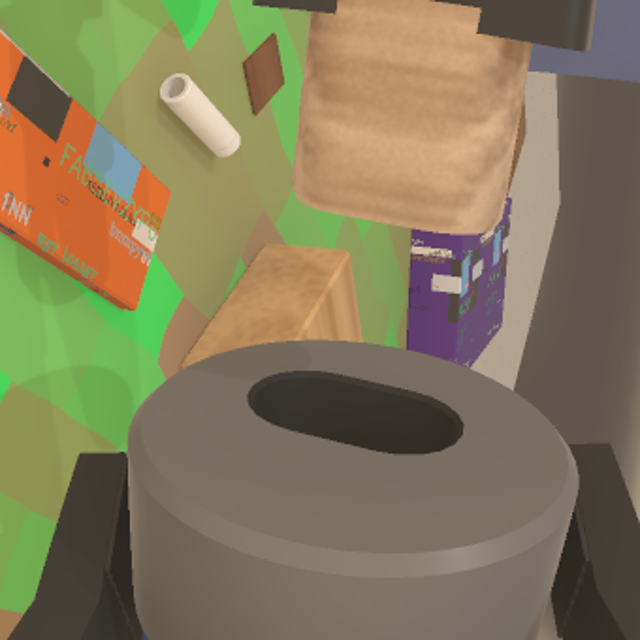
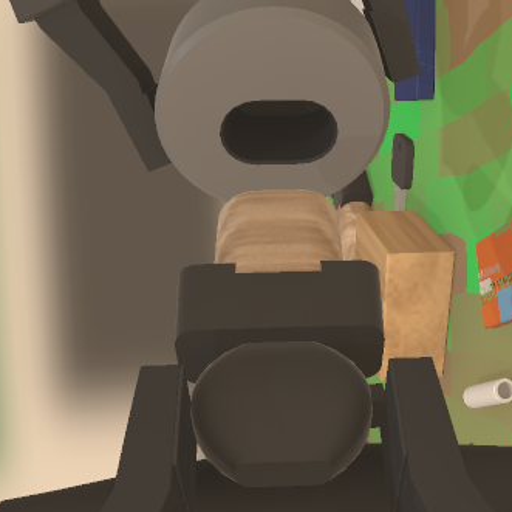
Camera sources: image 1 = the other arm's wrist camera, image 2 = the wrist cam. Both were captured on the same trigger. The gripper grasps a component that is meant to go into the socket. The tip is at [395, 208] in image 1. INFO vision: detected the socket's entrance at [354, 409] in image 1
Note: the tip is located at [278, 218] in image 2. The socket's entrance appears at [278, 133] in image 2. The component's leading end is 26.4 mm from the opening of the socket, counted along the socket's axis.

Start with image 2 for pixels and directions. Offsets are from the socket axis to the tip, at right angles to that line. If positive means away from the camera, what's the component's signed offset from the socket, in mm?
+7.3 mm

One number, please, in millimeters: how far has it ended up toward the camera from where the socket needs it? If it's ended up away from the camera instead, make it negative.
-7.3 mm

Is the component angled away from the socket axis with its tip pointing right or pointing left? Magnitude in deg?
0°

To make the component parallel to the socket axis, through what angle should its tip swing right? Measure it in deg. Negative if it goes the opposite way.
0
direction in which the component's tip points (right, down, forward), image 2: [-0.10, -0.77, 0.63]
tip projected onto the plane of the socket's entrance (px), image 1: [371, 388]

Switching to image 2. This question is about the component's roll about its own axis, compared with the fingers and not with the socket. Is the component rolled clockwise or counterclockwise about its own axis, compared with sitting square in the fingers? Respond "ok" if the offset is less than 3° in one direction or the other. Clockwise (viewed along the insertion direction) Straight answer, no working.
ok
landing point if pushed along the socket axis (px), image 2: [278, 157]
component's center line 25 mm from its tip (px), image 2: [279, 292]
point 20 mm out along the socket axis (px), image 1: [372, 268]
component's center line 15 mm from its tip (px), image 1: [410, 96]

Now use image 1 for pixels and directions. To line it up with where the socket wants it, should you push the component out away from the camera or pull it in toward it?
Pull in

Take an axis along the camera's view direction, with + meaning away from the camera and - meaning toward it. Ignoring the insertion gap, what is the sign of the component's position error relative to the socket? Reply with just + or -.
+
